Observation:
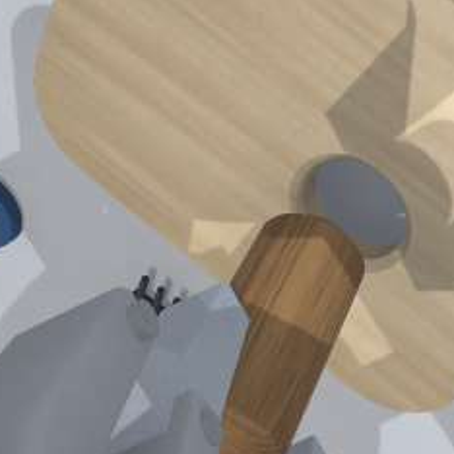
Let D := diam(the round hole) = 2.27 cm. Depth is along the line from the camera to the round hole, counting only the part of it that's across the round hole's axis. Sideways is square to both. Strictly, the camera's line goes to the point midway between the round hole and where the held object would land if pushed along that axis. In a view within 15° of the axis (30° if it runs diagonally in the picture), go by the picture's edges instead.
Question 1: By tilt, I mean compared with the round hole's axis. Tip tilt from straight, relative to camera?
6° toward the camera.
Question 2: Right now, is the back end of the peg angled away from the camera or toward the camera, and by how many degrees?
Away from the camera, 6 degrees
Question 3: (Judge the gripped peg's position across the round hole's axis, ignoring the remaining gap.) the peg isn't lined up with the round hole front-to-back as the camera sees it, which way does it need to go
forward, toward the camera
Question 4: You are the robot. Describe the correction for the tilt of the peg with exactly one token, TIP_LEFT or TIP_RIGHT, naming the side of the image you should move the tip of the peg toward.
TIP_RIGHT
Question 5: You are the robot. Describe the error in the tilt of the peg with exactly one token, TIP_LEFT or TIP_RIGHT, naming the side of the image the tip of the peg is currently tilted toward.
TIP_LEFT
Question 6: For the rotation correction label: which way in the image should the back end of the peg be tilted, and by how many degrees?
Left, 12°
